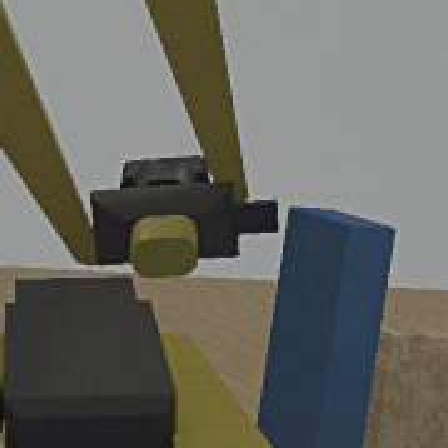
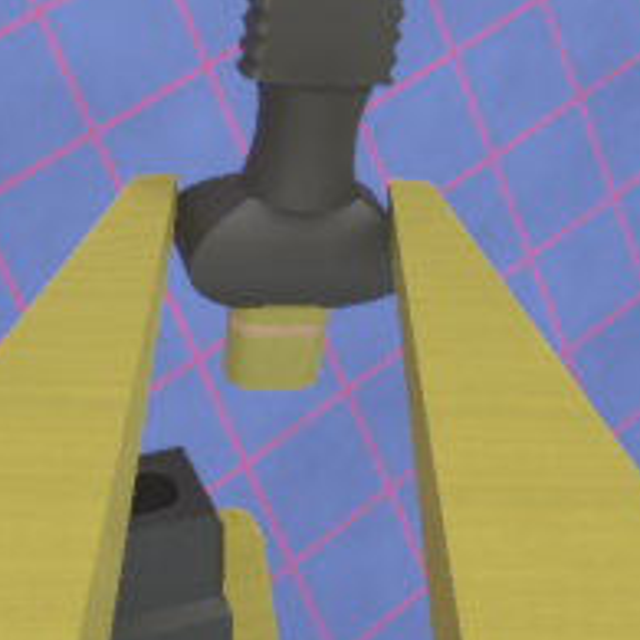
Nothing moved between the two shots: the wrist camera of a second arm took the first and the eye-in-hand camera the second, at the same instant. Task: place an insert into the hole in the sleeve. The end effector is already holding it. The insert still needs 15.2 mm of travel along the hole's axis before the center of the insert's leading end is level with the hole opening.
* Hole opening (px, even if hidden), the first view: (73, 319)
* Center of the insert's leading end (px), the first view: (164, 257)
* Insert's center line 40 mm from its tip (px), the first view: (165, 184)
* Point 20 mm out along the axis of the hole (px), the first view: (68, 273)
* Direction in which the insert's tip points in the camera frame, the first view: [-0.07, 0.26, -0.96]
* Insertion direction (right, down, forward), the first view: [0.06, 0.24, -0.97]
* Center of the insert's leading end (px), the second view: (268, 373)
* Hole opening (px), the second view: (126, 493)
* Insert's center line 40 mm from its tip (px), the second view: (318, 50)
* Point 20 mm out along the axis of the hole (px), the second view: (125, 342)
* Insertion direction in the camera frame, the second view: [-0.02, 0.96, 0.27]
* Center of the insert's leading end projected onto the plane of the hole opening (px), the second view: (266, 486)
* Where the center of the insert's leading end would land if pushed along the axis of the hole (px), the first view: (175, 291)

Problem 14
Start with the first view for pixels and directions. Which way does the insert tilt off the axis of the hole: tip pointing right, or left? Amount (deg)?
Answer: Left, 7°

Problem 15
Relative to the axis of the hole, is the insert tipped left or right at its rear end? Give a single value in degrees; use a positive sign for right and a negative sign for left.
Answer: 7

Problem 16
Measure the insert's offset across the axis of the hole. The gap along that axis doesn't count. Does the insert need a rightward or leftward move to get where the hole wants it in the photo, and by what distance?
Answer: Leftward, 16.5 mm

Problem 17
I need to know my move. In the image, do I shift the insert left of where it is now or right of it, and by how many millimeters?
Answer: Left of it, 16.5 mm

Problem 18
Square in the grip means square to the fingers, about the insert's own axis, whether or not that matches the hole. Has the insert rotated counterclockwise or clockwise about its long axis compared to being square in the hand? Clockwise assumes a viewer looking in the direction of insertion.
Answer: Counterclockwise

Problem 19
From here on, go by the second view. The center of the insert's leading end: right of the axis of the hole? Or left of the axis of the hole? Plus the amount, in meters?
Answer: Right, 0.0165 m

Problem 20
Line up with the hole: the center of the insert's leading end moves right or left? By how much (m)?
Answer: Left, 0.0165 m
